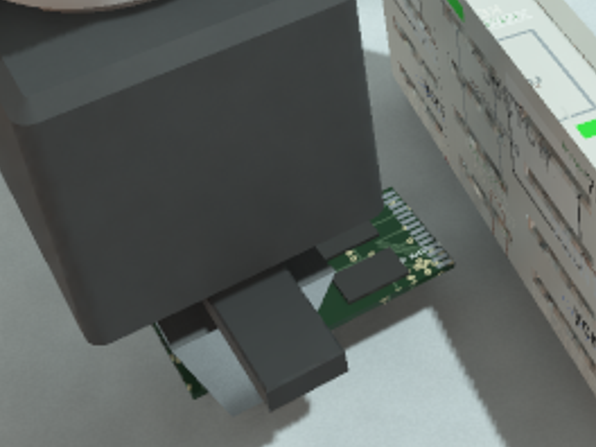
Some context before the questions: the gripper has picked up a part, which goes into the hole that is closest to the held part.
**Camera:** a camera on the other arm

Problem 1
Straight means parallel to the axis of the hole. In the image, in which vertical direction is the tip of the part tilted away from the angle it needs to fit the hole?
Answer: Up

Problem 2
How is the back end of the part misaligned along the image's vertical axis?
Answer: Tilted down

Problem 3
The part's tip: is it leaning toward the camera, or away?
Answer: away

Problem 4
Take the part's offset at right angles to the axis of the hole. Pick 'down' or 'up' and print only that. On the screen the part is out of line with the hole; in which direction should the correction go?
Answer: up

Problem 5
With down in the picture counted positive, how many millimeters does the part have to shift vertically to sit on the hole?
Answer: -1 mm
